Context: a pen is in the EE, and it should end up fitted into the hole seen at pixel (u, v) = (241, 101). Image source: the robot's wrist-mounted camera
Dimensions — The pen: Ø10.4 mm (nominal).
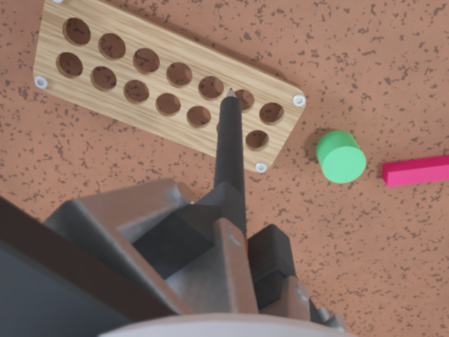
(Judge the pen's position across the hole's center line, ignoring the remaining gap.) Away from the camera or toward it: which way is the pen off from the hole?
toward
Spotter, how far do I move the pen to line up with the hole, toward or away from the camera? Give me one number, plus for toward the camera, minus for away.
-8.8 mm
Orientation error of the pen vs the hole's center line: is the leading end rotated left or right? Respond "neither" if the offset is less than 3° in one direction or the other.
neither
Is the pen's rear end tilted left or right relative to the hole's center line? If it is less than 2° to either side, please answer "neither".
neither
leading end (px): [231, 88]
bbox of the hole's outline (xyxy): [228, 89, 254, 113]
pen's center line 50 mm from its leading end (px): [230, 129]
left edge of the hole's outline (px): [228, 102]
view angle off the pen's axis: 20°
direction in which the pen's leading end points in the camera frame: [0.02, -0.52, 0.85]
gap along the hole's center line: 2.9 mm
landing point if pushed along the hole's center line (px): [231, 86]
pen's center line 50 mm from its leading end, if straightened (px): [230, 128]
